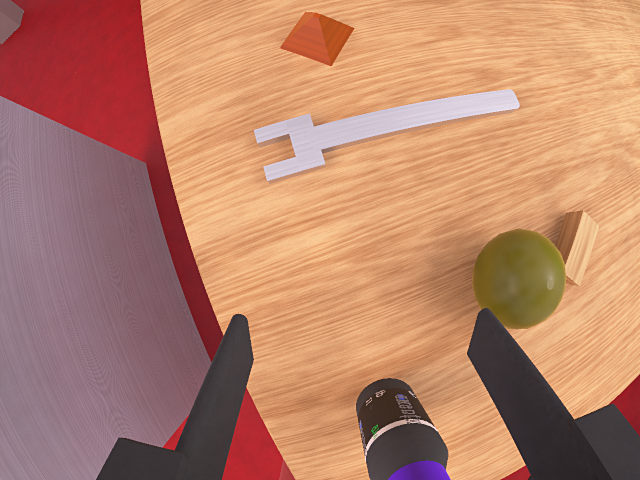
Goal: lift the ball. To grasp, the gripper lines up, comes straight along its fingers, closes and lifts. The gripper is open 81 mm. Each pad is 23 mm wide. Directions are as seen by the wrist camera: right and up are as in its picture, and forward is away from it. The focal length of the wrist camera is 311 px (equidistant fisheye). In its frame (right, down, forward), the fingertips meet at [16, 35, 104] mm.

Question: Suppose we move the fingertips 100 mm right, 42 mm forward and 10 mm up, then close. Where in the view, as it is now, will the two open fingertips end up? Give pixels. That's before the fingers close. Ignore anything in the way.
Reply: [467, 288] and [573, 280]

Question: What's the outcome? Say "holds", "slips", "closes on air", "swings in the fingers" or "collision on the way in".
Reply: holds

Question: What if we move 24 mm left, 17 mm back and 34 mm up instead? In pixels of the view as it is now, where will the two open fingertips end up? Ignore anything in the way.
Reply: [165, 244] and [432, 243]

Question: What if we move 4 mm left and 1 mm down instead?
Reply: [240, 339] and [460, 335]

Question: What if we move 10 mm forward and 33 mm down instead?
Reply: [261, 403] and [451, 396]

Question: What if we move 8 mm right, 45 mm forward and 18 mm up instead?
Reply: [285, 275] and [445, 273]

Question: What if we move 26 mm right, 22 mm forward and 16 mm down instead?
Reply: [325, 358] and [494, 346]

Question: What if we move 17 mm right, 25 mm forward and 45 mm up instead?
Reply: [302, 215] and [480, 216]
